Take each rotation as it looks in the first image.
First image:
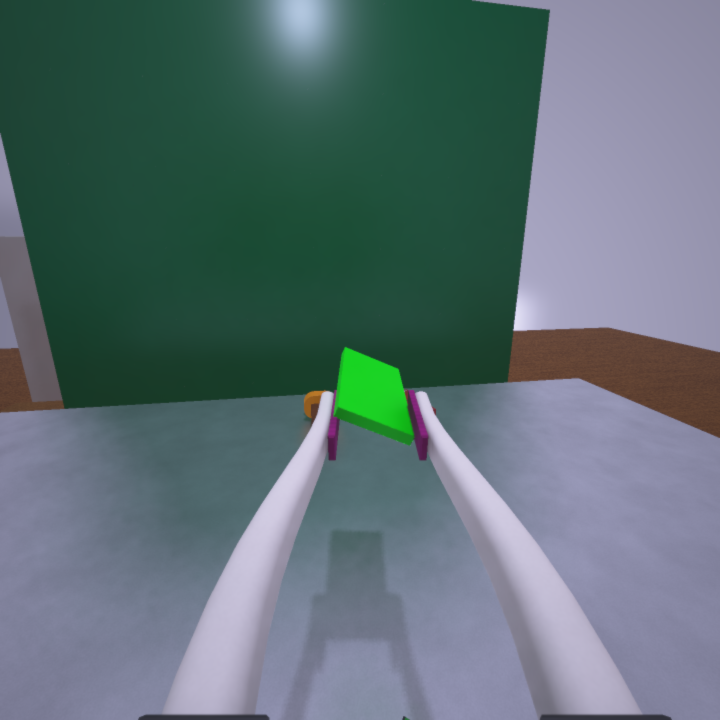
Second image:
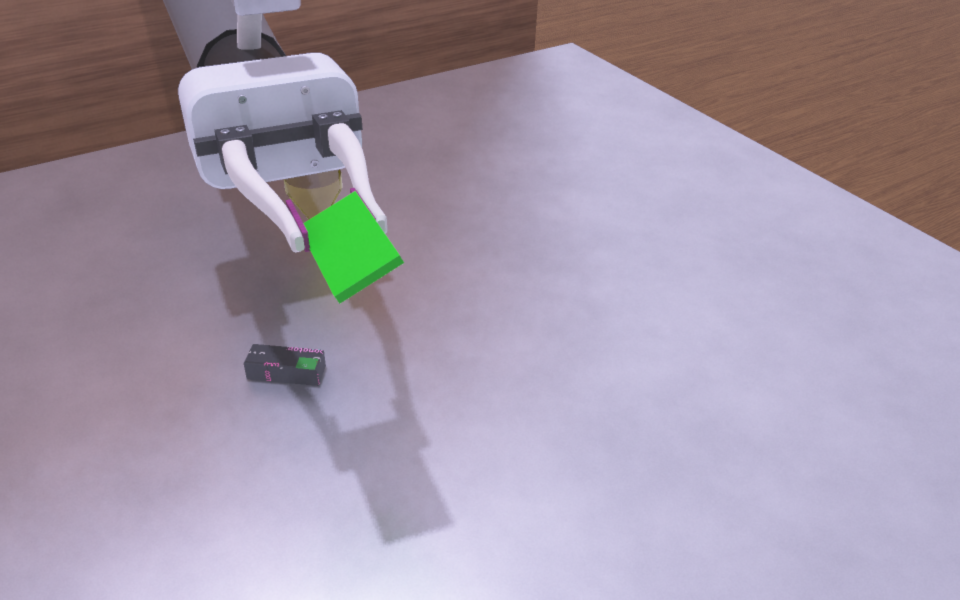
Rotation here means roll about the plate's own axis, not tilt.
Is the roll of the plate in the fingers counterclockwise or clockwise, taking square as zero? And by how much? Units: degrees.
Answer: clockwise, 23.7°

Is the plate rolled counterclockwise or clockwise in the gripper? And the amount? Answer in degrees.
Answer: clockwise, 23.7°
